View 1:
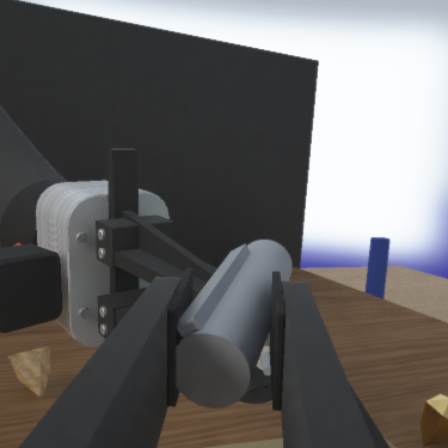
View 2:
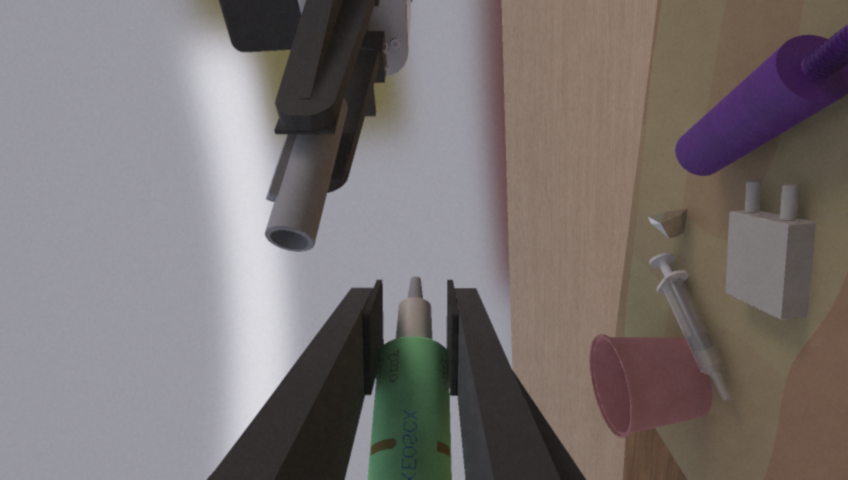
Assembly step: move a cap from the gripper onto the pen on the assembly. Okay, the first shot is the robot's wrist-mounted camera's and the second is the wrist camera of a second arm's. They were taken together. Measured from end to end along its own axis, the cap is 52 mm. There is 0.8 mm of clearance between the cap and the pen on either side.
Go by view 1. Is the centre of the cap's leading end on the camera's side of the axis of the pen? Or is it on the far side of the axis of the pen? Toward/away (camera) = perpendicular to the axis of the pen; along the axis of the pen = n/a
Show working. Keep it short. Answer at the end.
View 1: leading end at (265, 264), pen at (267, 371)
View 2: leading end at (289, 240), pen at (415, 279)
Let g be the gap along the axis, d the offset away from view 1's camera, and s the offset to the right in view 1
s ≈ 0.8 mm
In view 1 it looks -25.9 mm out along the axis: 0.44 g + 0.9 d = -25.9
In view 2 it looks 9.6 mm out along the axis: 0.8 g - 0.02 d - 0.59 s = 9.6
Solving: g = 11.7 mm, d = -34.5 mm
Answer: camera's side

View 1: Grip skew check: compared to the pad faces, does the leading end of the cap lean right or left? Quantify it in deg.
right, 11°

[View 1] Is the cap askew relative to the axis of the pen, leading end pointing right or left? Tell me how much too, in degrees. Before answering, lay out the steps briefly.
Leading end at (265, 264)
50 mm back along its center line: (213, 364)
If it were straight, that would be at (270, 347)
The difference has a component of 58.6 px left
At about 6.06 px/mm, that's 58.6 / 6.06 = 9.7 mm
Its rear end leans asin(9.7 / 50) = 11° that way, so its leading end points right
Answer: right, 11°

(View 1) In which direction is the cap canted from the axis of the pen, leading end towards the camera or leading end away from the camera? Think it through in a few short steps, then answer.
Leading end at (265, 264)
50 mm back along its center line: (213, 364)
If it were straight, that would be at (270, 347)
The difference has a component of 17.7 px away from the camera
At about 5.68 px/mm, that's 17.7 / 5.68 = 3.1 mm
Its rear end leans asin(3.1 / 50) = 4° that way, so its leading end points towards the camera
Answer: towards
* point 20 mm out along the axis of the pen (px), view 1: (269, 408)
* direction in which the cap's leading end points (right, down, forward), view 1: [0.20, -0.26, 0.94]
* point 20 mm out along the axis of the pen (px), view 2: (417, 223)
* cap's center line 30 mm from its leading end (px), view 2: (312, 155)
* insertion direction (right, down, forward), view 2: [-0.01, 0.75, -0.66]
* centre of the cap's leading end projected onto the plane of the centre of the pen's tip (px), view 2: (280, 274)
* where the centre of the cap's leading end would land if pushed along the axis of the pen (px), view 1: (265, 253)
